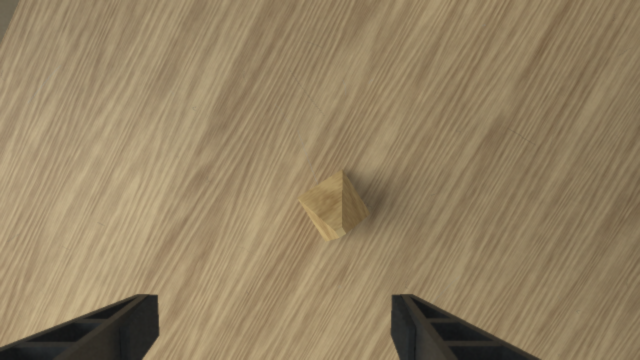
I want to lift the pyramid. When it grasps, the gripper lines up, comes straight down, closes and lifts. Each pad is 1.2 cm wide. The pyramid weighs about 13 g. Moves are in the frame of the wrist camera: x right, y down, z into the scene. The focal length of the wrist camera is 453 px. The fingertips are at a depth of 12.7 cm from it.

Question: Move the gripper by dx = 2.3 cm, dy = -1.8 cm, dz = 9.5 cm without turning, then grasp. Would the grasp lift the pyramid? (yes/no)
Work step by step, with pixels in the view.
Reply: Open fingertips: (275, 219) and (407, 220)
Their height above the table: 4.0 cm
Way in: clear.
The fingers overlap it by 2.3 cm from their tips.
Width at the pads: 1.8 cm
Once gripped, the pads press on it about 15° from head-on.
Weight: about 13 g
Center of mass: (335, 211), 0.0 cm horizontally from the middle of where it's gripped
The pads can hold that.
Answer: yes

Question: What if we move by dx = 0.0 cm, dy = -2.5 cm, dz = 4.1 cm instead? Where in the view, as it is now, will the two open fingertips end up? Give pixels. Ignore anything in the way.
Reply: (198, 213) and (373, 213)

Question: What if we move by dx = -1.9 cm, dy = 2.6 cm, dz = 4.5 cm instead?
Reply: (152, 346) and (323, 346)
